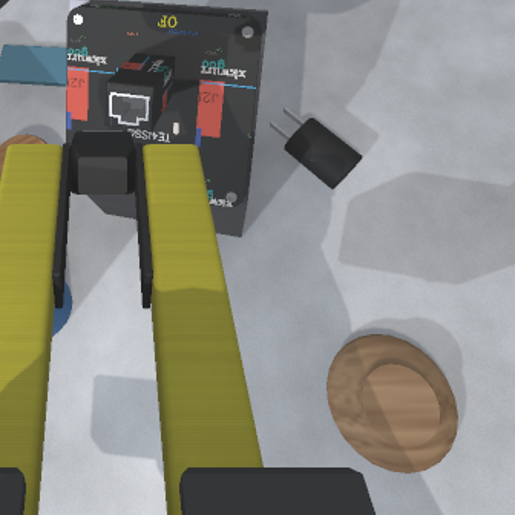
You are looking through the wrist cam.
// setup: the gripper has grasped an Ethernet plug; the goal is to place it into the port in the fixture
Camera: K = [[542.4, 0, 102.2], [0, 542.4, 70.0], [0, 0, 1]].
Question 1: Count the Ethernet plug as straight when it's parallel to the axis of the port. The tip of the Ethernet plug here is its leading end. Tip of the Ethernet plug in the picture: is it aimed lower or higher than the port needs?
lower
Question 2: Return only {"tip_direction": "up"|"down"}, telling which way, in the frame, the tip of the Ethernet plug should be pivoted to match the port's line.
{"tip_direction": "up"}
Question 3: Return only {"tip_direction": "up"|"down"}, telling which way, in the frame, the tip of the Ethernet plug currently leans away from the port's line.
{"tip_direction": "down"}
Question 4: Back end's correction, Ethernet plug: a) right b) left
b
